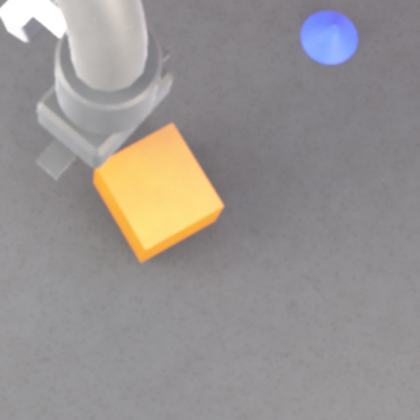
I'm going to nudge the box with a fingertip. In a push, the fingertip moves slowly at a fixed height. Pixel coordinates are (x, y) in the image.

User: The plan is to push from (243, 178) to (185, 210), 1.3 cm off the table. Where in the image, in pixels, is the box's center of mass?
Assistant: (156, 193)

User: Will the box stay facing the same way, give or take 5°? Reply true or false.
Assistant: false
